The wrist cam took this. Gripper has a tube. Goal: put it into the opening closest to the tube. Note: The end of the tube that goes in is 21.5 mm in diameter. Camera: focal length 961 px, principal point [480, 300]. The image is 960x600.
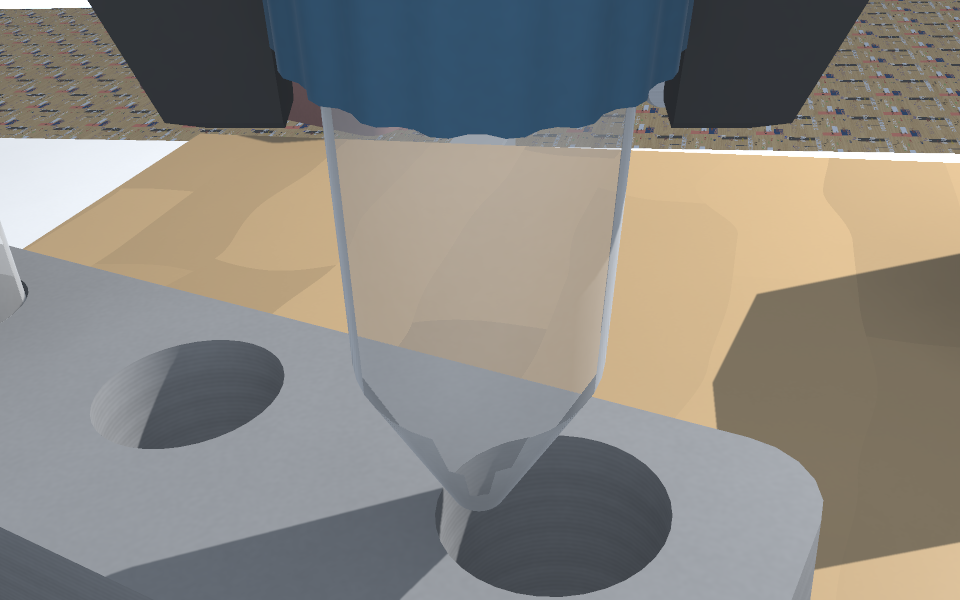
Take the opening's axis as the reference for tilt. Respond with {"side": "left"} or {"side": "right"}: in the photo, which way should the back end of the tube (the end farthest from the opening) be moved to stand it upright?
{"side": "left"}
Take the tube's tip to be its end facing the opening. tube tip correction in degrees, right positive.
3.6
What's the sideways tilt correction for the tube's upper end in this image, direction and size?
Left, 3.6°
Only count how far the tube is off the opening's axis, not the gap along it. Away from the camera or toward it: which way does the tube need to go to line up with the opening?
toward
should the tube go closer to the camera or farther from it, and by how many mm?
closer to the camera, 2.5 mm
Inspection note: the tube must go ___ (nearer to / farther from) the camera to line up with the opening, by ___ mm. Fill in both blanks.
Nearer to, 2.5 mm
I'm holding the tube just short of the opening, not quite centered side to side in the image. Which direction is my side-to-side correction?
Rightward.
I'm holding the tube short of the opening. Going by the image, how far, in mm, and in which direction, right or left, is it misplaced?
7.0 mm, left
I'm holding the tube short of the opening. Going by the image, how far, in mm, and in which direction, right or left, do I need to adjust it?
7.0 mm, right
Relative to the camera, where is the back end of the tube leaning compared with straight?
Toward the camera
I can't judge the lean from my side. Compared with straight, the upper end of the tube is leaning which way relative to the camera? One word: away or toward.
toward
